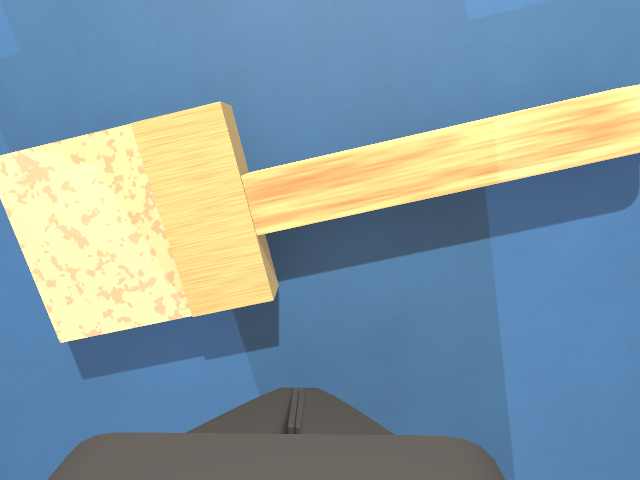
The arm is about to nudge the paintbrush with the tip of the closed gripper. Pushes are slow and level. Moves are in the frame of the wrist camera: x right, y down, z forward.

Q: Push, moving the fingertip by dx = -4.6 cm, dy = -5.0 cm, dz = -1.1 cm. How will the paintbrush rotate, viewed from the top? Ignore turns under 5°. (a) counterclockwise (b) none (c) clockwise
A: c

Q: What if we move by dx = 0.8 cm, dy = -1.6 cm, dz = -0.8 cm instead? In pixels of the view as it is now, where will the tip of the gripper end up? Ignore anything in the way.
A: (323, 352)

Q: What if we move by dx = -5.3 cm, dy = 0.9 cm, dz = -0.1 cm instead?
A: (145, 420)
